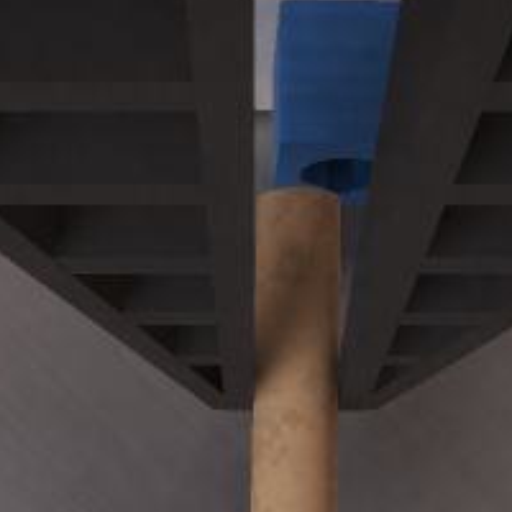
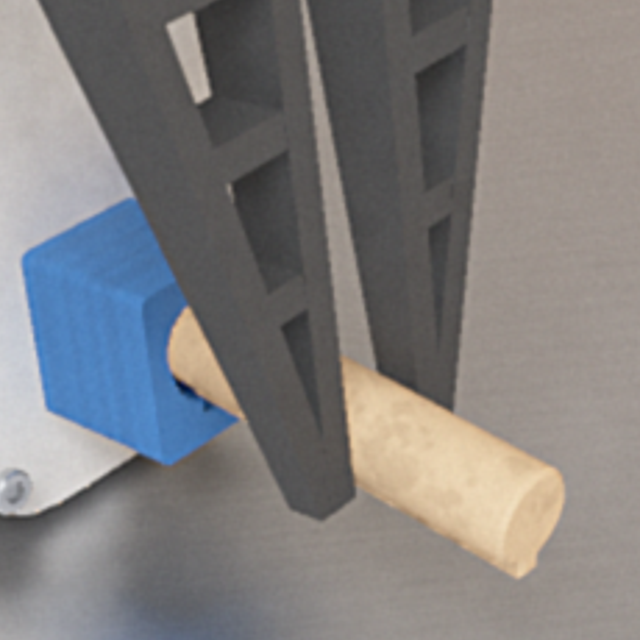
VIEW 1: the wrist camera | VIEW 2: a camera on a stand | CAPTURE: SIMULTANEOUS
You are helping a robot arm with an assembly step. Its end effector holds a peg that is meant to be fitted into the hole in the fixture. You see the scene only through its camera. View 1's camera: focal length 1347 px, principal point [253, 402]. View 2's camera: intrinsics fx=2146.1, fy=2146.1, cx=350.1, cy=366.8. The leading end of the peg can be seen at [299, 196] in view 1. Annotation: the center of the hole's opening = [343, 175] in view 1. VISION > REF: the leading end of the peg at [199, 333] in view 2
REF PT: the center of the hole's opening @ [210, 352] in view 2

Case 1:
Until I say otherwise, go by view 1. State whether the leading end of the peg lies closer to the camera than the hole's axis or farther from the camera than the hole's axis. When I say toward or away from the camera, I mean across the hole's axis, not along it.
closer

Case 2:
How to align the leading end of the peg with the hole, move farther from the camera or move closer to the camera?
farther

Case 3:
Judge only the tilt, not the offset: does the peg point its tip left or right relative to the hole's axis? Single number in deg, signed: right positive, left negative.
1

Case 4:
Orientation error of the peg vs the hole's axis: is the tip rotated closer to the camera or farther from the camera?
closer

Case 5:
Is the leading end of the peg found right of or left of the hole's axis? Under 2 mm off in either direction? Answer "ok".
left
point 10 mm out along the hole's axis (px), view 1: [344, 255]
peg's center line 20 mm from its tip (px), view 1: [296, 370]
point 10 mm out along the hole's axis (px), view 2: [282, 380]
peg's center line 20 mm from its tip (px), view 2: [354, 420]
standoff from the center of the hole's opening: 5.3 mm
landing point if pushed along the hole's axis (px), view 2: [161, 318]
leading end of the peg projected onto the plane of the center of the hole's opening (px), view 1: [299, 153]

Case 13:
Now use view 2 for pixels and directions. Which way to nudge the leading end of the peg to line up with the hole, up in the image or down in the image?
down

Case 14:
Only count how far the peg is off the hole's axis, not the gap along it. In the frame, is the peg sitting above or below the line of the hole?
Above

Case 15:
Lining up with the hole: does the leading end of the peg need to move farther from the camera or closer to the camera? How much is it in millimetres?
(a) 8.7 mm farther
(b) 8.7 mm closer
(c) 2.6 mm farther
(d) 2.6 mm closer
a

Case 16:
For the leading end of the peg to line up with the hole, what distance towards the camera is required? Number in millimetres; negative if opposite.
-8.7
